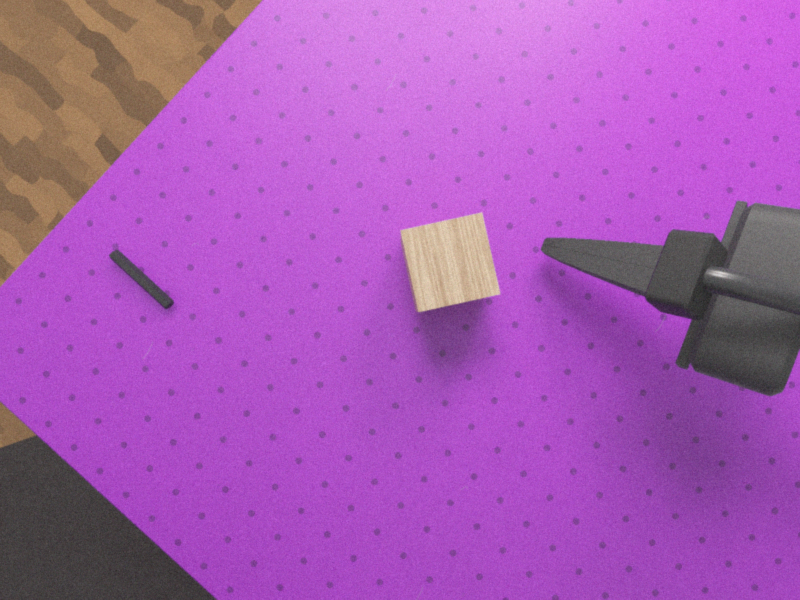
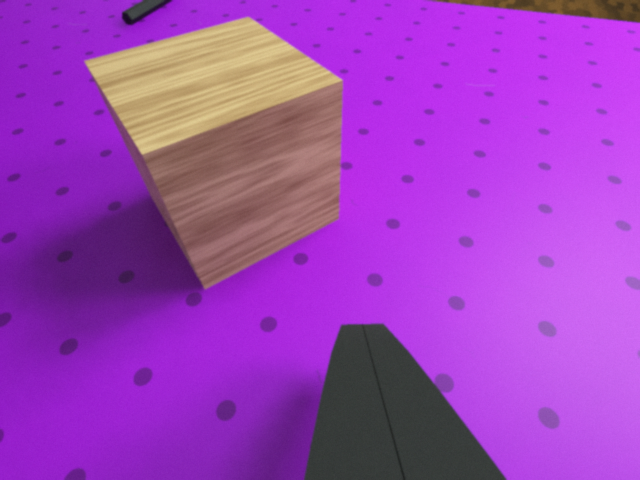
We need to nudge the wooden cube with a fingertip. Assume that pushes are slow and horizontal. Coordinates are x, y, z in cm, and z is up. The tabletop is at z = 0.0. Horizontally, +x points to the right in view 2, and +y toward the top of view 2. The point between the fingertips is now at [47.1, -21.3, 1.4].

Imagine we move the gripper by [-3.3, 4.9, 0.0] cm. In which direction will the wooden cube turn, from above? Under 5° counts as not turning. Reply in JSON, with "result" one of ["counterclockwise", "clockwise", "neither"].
{"result": "neither"}
